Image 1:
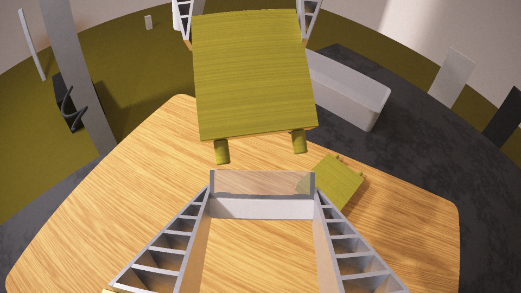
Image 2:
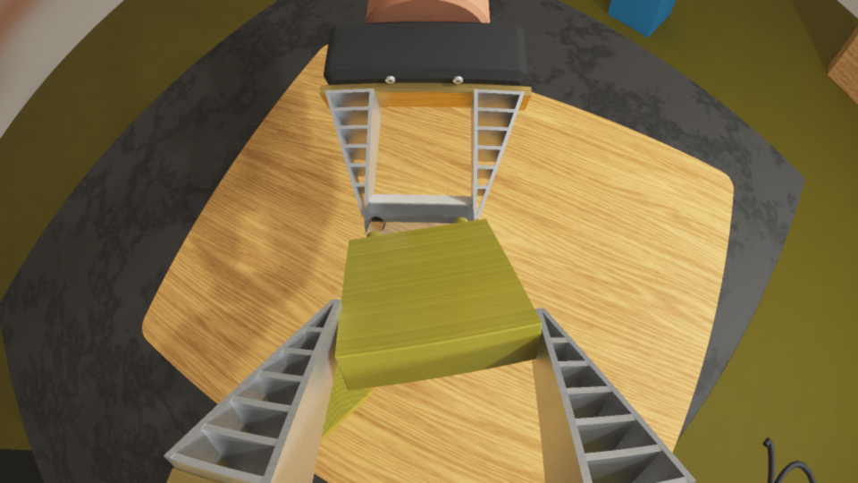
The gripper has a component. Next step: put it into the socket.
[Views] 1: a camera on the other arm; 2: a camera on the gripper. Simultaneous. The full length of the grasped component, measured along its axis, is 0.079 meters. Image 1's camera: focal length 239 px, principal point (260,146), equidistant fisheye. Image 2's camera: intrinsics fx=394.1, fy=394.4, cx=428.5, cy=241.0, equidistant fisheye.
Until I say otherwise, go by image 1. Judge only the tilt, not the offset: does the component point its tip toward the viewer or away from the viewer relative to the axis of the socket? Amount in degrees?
0°
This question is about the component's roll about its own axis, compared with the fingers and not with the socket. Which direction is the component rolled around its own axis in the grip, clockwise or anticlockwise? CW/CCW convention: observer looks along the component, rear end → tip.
anticlockwise
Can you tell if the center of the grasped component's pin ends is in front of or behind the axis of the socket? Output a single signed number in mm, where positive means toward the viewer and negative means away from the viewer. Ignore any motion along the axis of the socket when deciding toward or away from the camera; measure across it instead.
0.0
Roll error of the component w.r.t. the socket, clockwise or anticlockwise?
anticlockwise
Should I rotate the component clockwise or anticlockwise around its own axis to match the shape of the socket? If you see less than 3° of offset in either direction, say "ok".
clockwise
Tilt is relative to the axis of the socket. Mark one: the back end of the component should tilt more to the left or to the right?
right
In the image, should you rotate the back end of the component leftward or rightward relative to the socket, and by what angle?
Rightward, 9°
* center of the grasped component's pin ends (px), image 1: (263,159)
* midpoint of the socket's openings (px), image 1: (262,170)
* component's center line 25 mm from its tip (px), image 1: (256,109)
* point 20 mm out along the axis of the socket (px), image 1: (263,130)
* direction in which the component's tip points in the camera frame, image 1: [0.14, 0.99, -0.04]
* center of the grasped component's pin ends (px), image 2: (417,230)
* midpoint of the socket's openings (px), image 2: (418,225)
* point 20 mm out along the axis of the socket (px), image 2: (415,246)
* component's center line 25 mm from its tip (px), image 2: (422,260)
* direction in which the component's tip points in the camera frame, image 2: [-0.11, -0.48, 0.87]
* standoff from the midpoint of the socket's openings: 5.7 mm
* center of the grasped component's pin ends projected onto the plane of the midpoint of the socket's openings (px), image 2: (418,225)
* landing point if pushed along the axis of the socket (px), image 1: (262,170)
